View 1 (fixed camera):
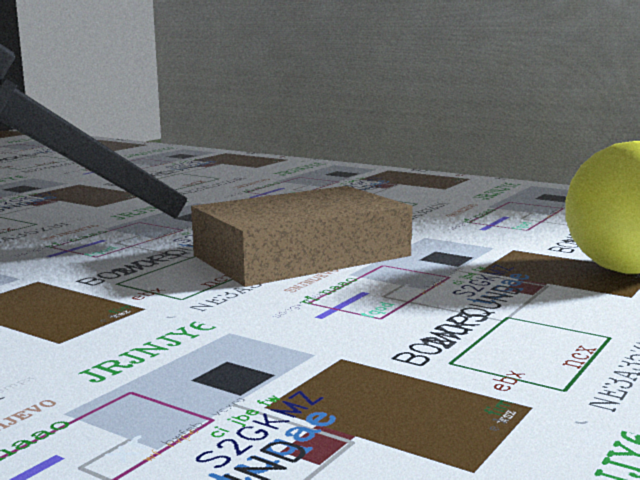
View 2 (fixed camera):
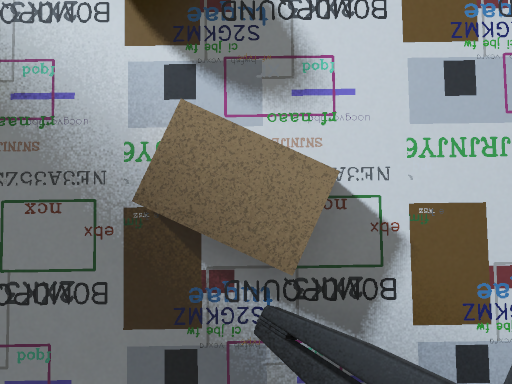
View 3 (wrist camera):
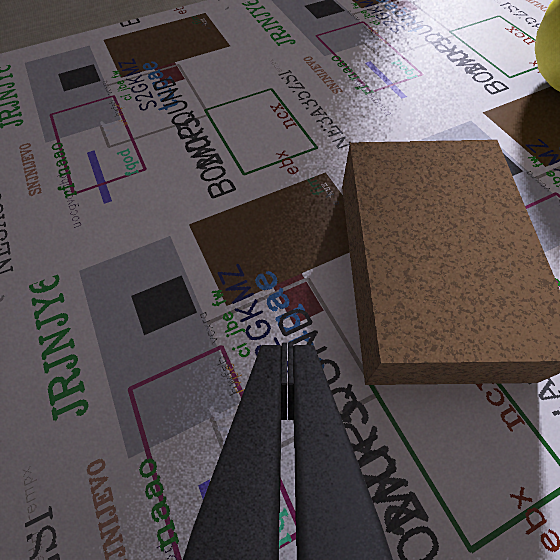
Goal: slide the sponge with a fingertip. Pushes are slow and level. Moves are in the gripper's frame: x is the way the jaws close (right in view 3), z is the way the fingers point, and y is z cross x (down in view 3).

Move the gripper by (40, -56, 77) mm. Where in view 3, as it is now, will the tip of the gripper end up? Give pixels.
(376, 152)

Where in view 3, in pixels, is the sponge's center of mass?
(436, 252)

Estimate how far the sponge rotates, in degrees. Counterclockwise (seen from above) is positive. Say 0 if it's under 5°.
-14

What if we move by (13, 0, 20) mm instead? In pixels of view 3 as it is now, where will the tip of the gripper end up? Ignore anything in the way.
(321, 326)

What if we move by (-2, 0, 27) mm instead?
(282, 317)
